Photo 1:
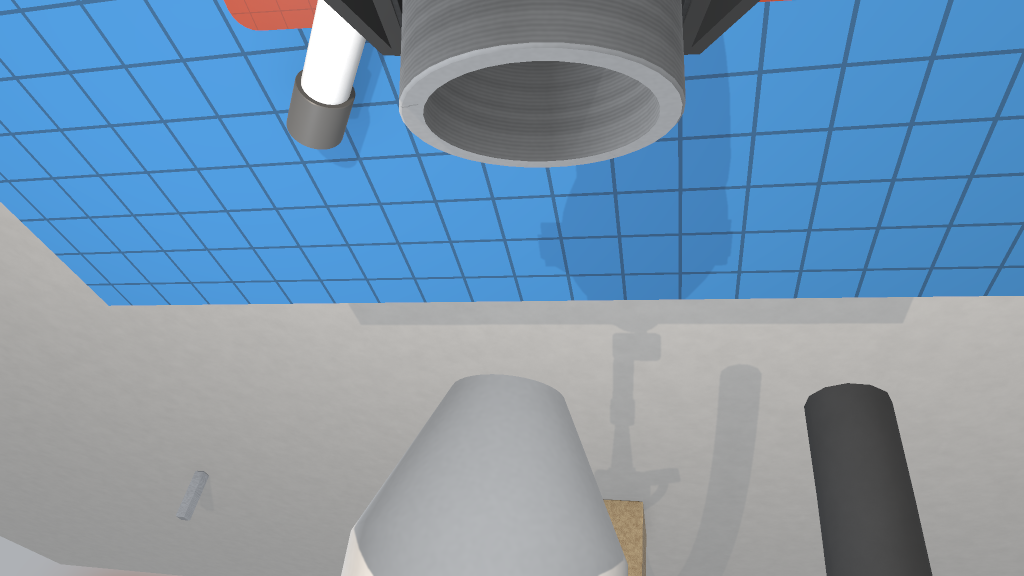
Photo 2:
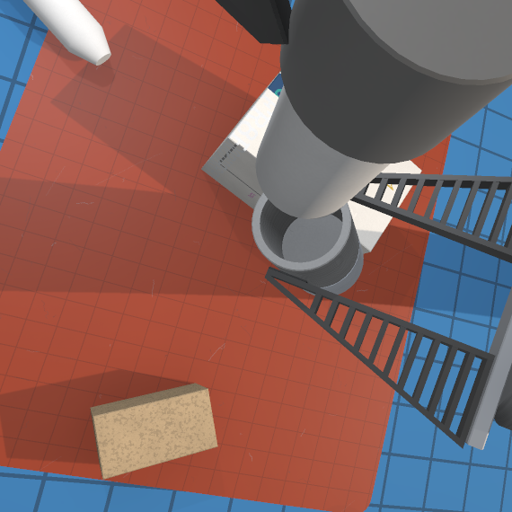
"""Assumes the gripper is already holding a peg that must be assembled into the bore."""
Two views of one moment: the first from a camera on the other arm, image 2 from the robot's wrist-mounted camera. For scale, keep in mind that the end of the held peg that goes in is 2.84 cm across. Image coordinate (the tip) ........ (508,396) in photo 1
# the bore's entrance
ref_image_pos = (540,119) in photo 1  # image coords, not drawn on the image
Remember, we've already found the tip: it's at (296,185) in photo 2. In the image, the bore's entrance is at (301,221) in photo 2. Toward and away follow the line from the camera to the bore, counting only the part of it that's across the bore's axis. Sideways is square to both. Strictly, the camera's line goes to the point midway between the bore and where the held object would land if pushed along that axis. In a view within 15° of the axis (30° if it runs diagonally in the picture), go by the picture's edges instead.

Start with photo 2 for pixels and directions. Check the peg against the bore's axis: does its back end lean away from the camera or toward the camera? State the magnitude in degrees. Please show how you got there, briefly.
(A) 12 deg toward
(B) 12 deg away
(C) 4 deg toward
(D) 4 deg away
Tip at (296,185)
50 mm back along its center line: (336,127)
If it were straight, that would be at (258,116)
The difference has a component of 42.4 px toward the camera
At about 4.18 px/mm, that's 42.4 / 4.18 = 10.1 mm
Its back end leans asin(10.1 / 50) = 12° that way, so its tip points away from the camera
Final answer: A
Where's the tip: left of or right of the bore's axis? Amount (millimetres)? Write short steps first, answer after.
Tip at (296,185), bore at (301,221)
Gap along the axis ≈ 35.1 mm
Pushed straight in, it lands at (312,214)
Its miss has a component of 13.5 px right
Scale that way ≈ 2.79 px/mm
Offset = 13.5 / 2.79 = 4.8 mm
Final answer: right, 4.8 mm
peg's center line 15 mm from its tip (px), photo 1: (491,532)
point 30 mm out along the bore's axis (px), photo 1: (541,354)
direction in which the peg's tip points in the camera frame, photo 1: [0.11, -0.87, 0.48]
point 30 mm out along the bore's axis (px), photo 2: (285,198)
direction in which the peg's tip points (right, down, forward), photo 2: [-0.32, 0.15, 0.94]
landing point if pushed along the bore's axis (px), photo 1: (509,110)
